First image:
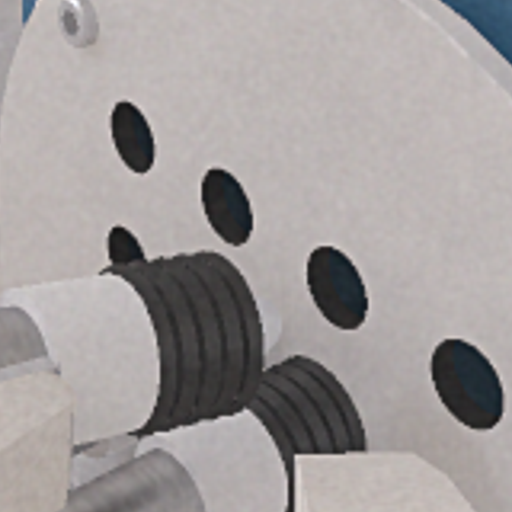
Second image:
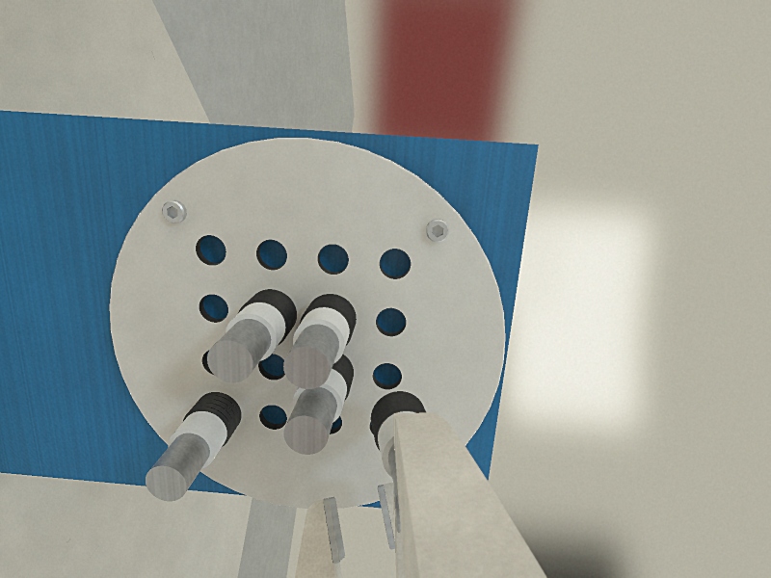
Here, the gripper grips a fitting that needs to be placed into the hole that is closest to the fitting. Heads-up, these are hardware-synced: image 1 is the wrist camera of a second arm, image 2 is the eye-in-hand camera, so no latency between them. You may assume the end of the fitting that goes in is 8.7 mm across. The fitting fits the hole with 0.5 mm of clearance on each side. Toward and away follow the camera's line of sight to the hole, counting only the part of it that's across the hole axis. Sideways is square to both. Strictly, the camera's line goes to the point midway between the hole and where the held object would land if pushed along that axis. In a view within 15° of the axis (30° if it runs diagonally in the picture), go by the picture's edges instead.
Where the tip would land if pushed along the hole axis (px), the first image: (360, 279)
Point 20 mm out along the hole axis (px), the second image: (383, 408)
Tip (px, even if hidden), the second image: (394, 406)
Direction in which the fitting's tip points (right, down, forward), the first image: [0.79, -0.06, 0.61]
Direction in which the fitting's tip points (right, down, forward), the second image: [-0.13, -0.21, 0.97]
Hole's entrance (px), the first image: (336, 288)
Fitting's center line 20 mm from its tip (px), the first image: (95, 356)
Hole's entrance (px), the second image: (387, 376)
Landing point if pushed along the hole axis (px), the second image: (396, 386)

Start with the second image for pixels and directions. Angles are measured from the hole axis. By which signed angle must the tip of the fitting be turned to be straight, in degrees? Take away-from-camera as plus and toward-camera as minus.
-6°
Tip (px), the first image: (268, 321)

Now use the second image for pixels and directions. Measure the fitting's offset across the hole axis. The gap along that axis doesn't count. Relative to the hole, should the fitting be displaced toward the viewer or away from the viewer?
Toward the viewer
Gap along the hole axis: 1.29 cm
